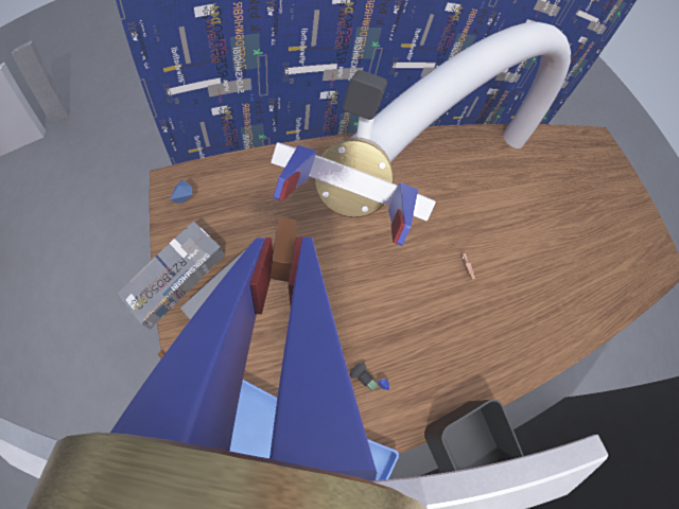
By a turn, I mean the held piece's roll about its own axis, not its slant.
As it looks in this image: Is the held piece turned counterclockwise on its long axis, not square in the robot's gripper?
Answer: No
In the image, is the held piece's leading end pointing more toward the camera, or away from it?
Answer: Away
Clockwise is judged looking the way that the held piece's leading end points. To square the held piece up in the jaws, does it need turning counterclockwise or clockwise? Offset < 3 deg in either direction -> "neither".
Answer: Counterclockwise
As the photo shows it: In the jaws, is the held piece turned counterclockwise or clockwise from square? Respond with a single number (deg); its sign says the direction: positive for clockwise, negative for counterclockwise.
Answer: 16
